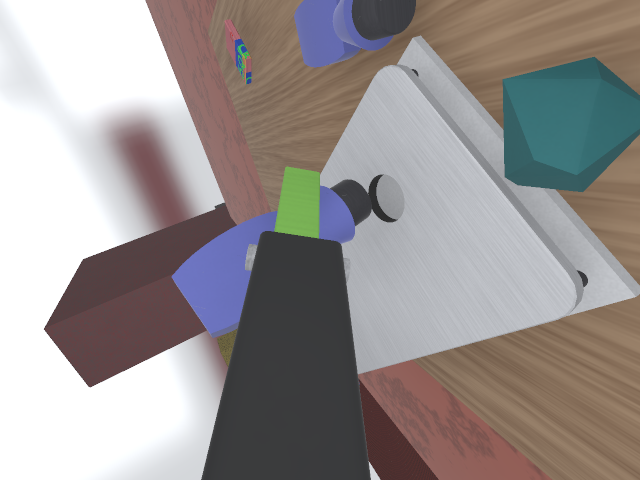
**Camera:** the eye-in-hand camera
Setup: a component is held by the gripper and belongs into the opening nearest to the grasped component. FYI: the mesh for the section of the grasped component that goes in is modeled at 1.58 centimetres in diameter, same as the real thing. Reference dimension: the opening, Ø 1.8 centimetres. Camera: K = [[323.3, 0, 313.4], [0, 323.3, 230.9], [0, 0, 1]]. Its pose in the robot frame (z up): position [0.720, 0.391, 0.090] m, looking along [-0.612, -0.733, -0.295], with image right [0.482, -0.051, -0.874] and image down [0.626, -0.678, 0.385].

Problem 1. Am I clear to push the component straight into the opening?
No. Swing the component's rear end 14° up in the image and 3° closer to the camera, pivoting on its leading end. Move the component 3 mm down in the image and 3 mm closer to the camera. Then push it straight in.
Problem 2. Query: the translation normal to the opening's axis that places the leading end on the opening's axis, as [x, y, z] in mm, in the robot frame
[4.2, -0.4, -0.3]
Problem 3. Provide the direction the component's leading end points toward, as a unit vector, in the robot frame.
[-0.21, 0.00, -0.98]
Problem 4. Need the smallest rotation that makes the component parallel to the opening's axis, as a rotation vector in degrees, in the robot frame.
[-12, -7, 3]
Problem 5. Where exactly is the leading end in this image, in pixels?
[355, 198]
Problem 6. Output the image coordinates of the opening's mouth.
[385, 198]
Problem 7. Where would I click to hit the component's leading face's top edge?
[345, 180]
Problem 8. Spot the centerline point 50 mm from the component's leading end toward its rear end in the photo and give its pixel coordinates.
[235, 279]
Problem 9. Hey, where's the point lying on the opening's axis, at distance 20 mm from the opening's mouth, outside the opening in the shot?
[342, 212]
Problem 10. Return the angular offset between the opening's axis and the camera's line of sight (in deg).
47°
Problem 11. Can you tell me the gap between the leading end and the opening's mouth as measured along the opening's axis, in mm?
11 mm
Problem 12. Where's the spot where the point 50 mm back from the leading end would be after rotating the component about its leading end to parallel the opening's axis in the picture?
[219, 240]
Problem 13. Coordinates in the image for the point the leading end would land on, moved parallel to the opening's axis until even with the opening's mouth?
[378, 191]
